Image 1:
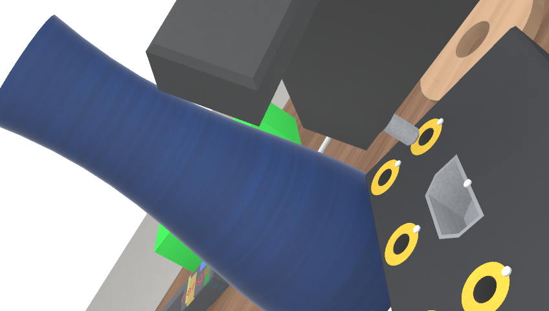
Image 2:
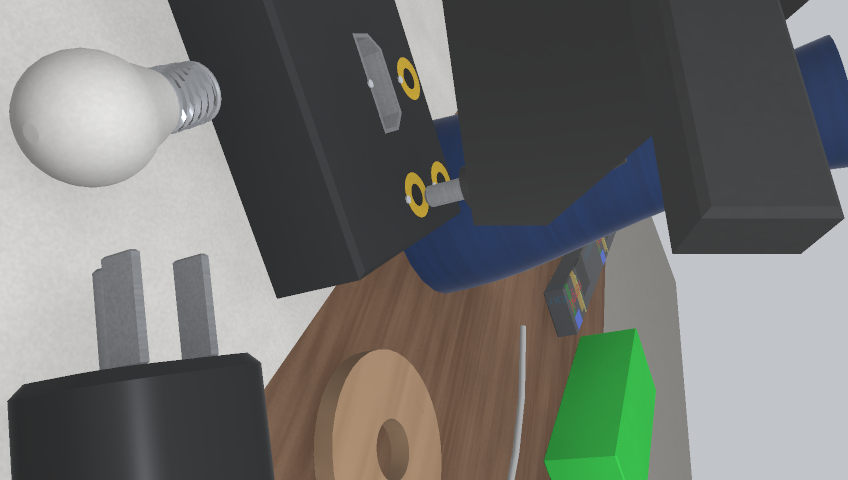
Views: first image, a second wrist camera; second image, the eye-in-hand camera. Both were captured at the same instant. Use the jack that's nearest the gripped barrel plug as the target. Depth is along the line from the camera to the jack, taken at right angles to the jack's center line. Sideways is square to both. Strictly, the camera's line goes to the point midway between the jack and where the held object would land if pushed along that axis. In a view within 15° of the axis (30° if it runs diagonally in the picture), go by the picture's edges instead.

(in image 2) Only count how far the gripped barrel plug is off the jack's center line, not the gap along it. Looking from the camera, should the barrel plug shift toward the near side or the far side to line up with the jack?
Near side

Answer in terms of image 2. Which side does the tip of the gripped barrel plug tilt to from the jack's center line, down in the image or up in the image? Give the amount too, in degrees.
Up, 1.1°

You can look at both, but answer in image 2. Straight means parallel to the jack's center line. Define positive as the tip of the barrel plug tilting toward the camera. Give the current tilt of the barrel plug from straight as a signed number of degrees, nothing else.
3.5

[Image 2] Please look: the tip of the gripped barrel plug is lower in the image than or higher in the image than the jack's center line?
Lower

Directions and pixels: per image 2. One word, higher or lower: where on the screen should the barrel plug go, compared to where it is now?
higher
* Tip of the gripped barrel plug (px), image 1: (414, 138)
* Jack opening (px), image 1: (426, 136)
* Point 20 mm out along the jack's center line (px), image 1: (370, 97)
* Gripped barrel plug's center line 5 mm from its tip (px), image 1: (400, 129)
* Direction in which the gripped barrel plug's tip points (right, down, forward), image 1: [0.84, 0.48, 0.26]
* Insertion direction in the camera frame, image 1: [0.80, 0.51, 0.31]
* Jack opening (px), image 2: (417, 194)
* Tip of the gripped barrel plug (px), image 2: (427, 197)
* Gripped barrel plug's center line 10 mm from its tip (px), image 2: (463, 188)
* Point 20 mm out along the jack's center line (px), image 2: (489, 174)
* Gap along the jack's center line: 1.3 mm
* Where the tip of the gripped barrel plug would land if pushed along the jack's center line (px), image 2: (423, 198)
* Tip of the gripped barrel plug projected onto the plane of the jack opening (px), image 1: (418, 140)
